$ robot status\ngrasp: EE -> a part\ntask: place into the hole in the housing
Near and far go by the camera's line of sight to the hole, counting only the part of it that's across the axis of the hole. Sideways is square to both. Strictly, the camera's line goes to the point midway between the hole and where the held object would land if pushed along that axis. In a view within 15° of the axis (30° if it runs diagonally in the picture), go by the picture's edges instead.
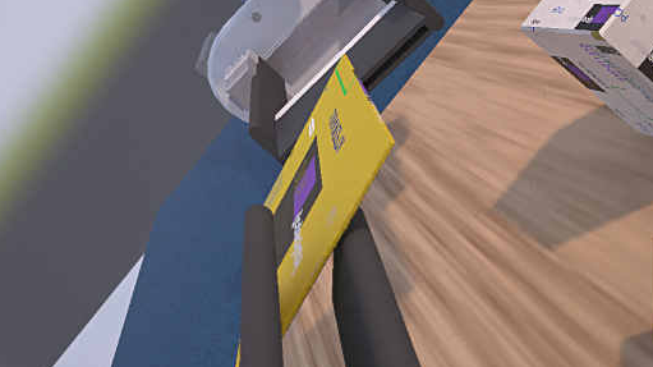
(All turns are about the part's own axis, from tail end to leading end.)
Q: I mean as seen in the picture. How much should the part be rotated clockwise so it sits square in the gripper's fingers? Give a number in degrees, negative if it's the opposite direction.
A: -26.4
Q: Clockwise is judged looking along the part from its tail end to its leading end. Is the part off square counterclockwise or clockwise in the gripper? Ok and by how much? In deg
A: 26.4 degrees clockwise
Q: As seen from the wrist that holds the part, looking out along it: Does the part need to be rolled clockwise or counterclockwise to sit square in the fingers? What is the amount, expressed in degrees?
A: 26.4 degrees counterclockwise
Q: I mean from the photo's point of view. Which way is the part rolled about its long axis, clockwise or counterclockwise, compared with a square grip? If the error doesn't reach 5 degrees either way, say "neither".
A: Clockwise
